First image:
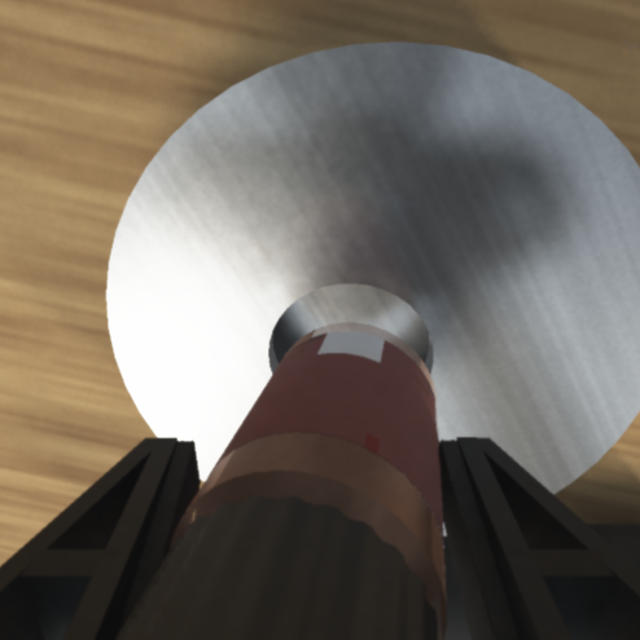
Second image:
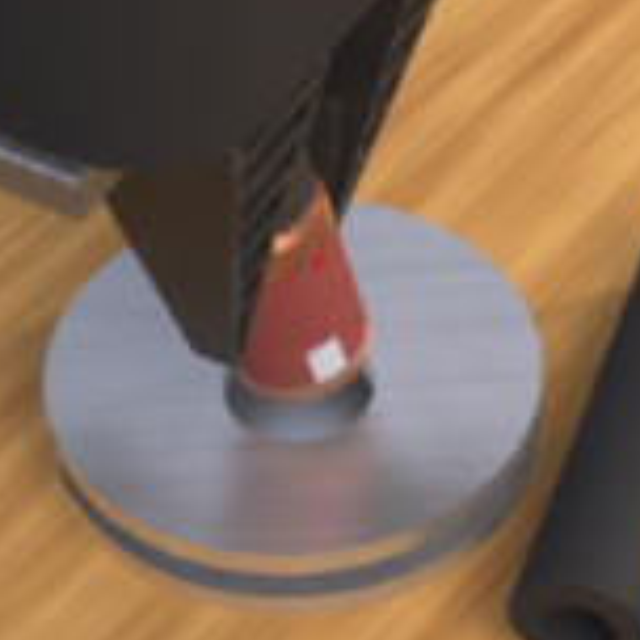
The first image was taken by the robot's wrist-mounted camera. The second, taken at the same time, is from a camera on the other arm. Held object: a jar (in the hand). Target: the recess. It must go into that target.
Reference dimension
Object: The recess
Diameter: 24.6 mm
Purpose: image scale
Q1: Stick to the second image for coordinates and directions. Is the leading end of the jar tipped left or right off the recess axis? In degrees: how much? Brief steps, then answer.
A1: Leading end at x=307, y=356
20 mm back along its center line: x=275, y=271
If it were straight, that would be at x=301, y=264
The difference has a component of 26.7 px left
At about 6.59 px/mm, that's 26.7 / 6.59 = 4.1 mm
Its back end leans asin(4.1 / 20) = 12° that way, so its leading end points right
=> 12° right
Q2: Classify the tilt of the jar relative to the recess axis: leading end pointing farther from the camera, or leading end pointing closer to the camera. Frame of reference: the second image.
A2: farther
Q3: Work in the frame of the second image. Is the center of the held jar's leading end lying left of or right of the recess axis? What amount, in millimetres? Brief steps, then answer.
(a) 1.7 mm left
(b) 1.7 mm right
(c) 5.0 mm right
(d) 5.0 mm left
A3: Leading end at x=307, y=356, recess at x=298, y=384
Gap along the axis ≈ 6.3 mm
Pushed straight in, it lands at x=308, y=384
Its miss has a component of 10.3 px right
Scale that way ≈ 6.24 px/mm
Offset = 10.3 / 6.24 = 1.7 mm
=> b
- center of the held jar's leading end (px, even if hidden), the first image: x=355, y=392
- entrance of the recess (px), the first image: x=350, y=358
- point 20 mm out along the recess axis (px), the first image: x=348, y=456
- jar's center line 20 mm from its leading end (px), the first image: x=330, y=483
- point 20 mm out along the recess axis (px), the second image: x=292, y=295
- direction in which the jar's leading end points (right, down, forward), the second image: [0.20, 0.74, 0.64]
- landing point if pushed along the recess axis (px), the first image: x=355, y=366
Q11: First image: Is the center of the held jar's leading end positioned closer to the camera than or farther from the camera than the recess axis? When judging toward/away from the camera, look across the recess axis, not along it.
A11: farther
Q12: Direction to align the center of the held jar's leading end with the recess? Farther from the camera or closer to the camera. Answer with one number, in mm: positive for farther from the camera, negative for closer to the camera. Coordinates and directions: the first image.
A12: -1.5
